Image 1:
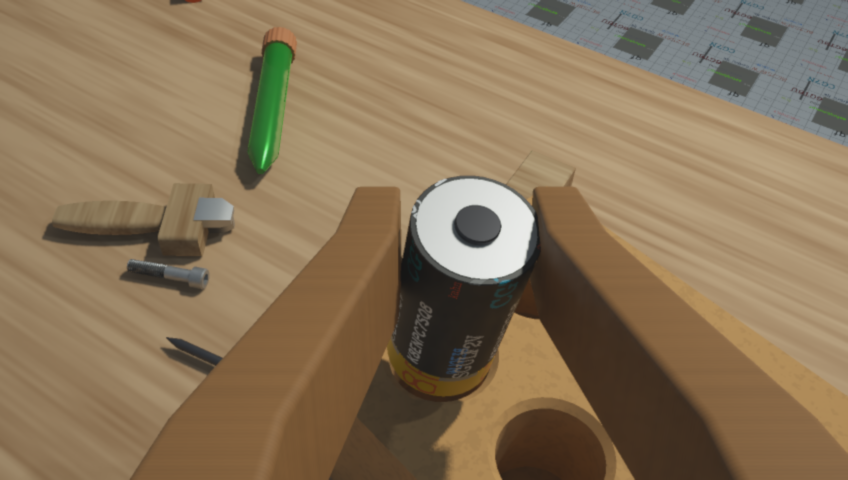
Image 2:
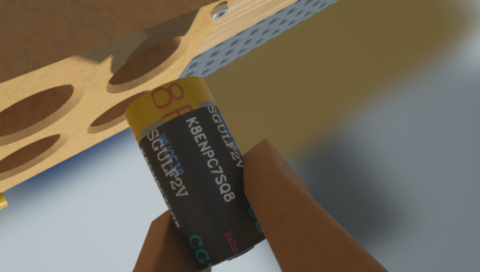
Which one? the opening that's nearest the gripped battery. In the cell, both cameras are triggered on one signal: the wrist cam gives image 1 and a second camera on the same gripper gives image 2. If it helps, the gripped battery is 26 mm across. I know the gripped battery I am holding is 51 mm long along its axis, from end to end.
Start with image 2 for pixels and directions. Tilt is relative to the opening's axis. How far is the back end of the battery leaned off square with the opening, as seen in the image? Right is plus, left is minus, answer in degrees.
-7°
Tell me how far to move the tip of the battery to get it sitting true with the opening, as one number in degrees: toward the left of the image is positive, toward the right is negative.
7°
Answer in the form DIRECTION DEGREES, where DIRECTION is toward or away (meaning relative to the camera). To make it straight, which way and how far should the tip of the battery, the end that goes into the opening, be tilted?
toward 5
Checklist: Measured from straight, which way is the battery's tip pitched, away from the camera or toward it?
The tip is pitched 5° away from the camera.
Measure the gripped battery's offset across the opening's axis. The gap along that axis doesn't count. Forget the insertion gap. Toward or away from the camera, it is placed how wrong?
Too much toward the camera
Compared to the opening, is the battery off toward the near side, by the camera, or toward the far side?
Toward the near side, 6.5 mm.
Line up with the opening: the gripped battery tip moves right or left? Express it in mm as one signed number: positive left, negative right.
-1.4
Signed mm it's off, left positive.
1.4 mm
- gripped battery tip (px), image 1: (439, 347)
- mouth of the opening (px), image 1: (440, 353)
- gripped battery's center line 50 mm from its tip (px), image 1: (477, 226)
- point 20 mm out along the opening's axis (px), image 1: (444, 306)
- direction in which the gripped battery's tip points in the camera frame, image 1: [-0.13, 0.57, 0.81]
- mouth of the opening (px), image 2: (149, 66)
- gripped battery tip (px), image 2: (164, 97)
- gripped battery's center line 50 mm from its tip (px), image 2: (239, 249)
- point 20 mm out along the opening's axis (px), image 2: (183, 118)
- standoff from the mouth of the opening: 12.4 mm
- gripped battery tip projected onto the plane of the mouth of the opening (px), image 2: (141, 63)
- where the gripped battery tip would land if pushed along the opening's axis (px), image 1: (437, 374)
